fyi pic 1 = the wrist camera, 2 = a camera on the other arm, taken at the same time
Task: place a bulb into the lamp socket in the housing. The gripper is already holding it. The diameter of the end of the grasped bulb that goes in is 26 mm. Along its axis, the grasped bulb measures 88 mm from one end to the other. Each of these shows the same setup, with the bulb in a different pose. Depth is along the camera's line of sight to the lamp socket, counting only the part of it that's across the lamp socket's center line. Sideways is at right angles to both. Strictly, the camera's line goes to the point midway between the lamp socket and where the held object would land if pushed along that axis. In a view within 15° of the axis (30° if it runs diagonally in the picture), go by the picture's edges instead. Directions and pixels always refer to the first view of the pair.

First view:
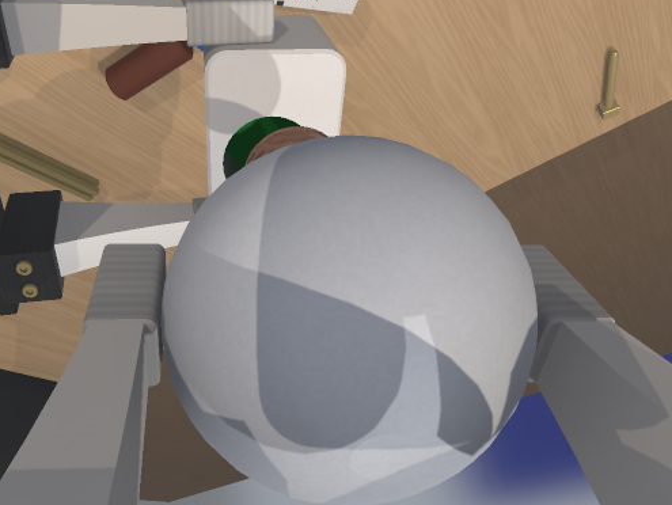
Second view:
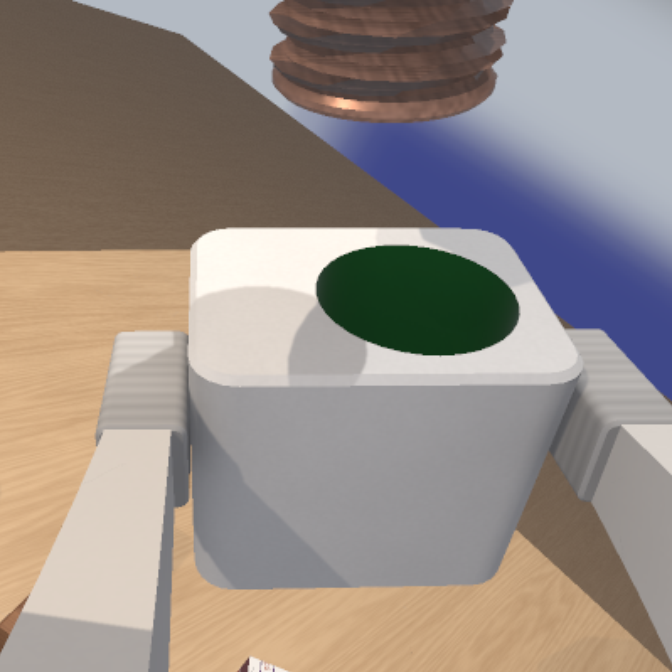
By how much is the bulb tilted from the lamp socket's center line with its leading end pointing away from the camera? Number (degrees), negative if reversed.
2.3

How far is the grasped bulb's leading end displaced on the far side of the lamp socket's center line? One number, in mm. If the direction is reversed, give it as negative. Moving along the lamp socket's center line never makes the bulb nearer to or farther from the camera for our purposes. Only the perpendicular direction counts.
-7.0

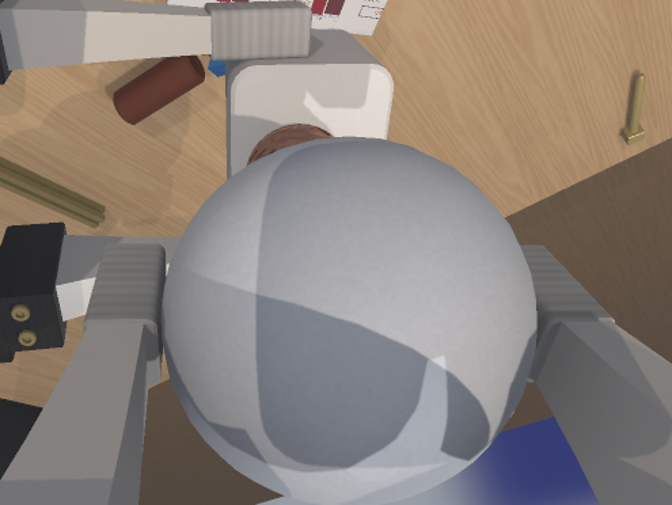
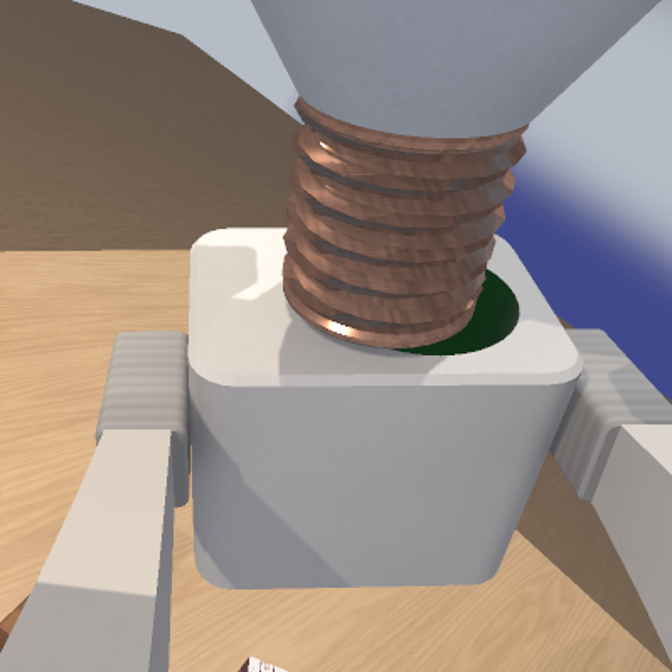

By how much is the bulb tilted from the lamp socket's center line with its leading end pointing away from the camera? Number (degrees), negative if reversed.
-0.5

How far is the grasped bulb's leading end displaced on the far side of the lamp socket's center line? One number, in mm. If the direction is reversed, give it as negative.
-6.4

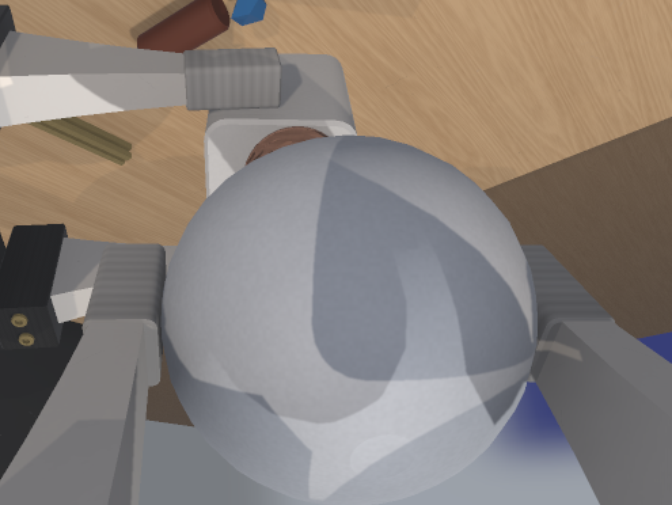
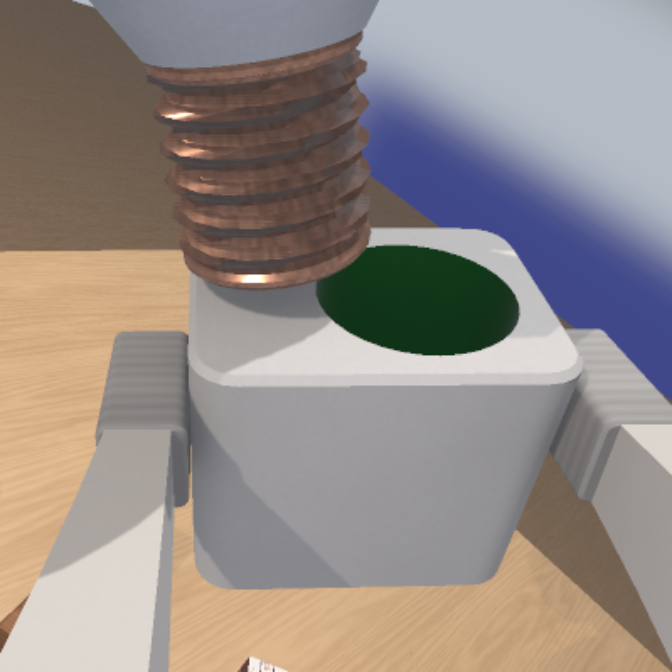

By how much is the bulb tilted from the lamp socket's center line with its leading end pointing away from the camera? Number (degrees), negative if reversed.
8.6

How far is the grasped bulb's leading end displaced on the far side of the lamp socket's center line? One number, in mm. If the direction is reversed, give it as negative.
-18.6
